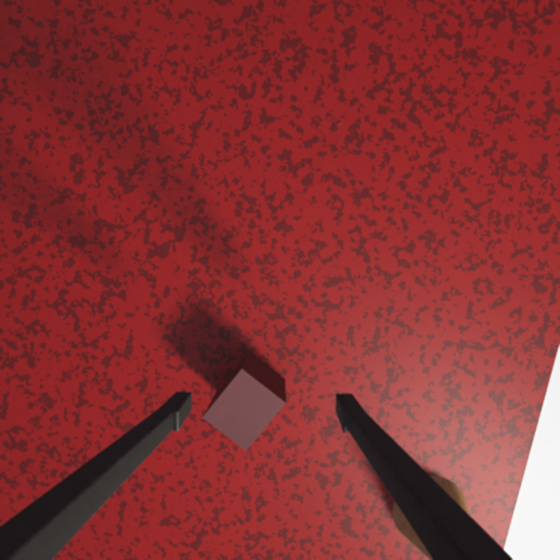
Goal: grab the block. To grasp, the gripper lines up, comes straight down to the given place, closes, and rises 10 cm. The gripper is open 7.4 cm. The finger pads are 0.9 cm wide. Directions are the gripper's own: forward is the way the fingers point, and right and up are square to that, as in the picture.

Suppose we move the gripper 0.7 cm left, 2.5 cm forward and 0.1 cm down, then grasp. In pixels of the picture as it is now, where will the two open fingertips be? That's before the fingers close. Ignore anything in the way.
(194, 380) and (316, 382)

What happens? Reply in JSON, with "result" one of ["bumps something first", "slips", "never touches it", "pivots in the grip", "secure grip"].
{"result": "never touches it"}

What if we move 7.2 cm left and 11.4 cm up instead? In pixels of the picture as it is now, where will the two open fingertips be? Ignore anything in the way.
(43, 176) and (193, 176)

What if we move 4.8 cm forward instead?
(215, 365) and (322, 366)

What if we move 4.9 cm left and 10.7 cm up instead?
(89, 189) and (238, 189)
